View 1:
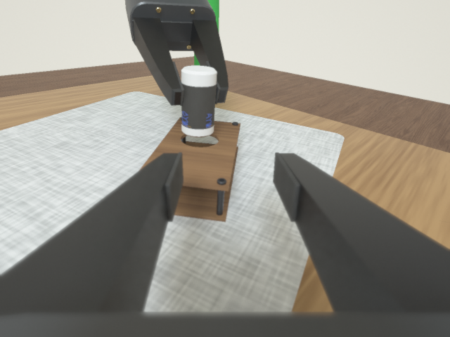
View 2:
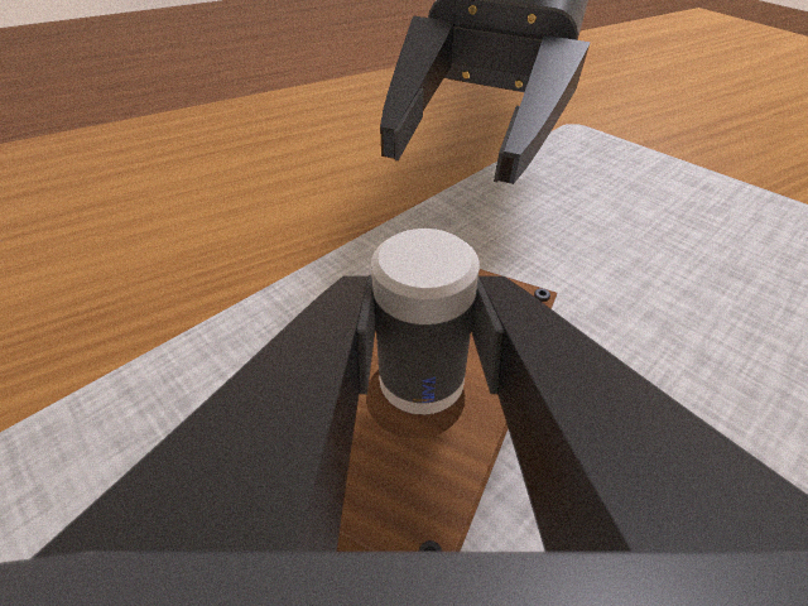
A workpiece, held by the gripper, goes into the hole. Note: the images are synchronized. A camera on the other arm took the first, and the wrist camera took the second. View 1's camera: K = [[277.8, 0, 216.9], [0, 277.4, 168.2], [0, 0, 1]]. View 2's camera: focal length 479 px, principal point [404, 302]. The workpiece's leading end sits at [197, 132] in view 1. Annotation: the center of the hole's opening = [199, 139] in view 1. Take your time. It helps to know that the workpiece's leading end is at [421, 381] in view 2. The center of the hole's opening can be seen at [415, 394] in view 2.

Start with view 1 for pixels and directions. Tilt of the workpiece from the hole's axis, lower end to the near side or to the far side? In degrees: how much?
0°
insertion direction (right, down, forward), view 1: [-0.05, 0.86, 0.50]
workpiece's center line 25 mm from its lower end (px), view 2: [423, 332]
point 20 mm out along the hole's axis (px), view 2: [416, 358]
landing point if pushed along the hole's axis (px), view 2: [421, 393]
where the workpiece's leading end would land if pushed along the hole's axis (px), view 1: [197, 139]

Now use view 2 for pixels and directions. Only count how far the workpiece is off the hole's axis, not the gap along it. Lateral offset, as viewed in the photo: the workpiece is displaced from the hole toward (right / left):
Right

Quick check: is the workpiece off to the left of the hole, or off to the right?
It's off to the right.

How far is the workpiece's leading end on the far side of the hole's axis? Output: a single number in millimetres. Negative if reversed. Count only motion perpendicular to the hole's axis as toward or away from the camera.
0.3
